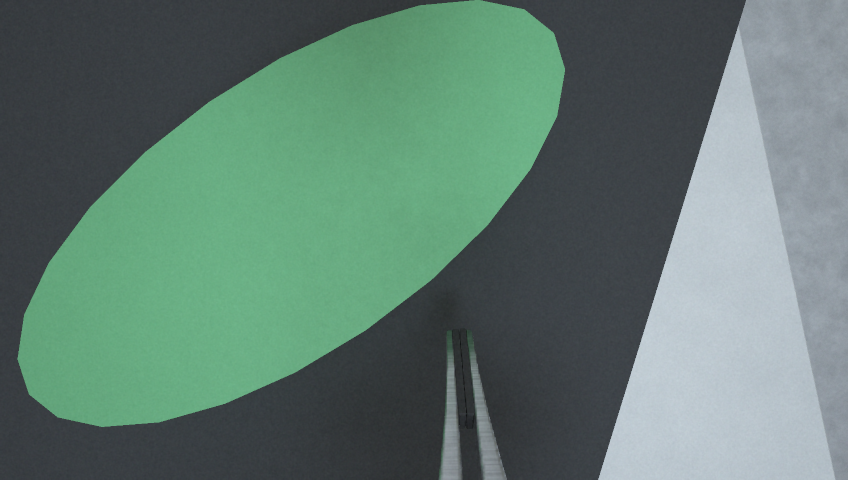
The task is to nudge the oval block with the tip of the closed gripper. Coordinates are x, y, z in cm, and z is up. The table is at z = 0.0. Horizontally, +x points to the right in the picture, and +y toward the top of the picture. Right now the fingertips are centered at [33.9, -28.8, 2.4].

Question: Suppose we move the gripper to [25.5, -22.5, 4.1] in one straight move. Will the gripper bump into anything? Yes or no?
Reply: Yes
